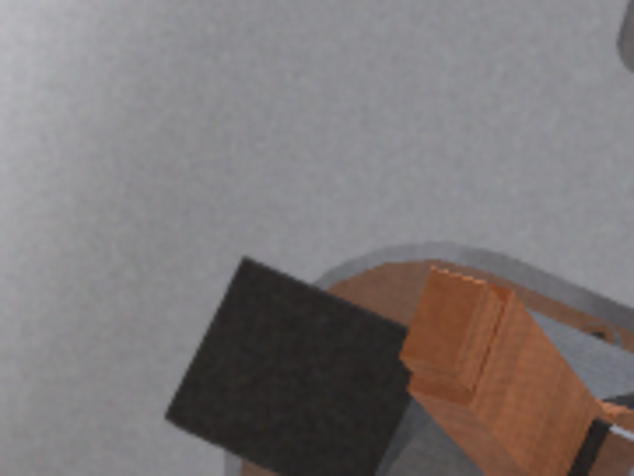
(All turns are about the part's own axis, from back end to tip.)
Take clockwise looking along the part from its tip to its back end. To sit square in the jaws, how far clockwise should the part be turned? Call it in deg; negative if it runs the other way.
7

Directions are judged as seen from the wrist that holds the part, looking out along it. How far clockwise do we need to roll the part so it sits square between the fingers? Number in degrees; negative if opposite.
-7

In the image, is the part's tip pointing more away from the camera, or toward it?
toward

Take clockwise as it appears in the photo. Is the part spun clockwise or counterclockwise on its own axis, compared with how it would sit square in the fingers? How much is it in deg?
7° counterclockwise

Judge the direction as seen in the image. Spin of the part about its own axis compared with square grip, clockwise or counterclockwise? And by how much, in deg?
7° counterclockwise
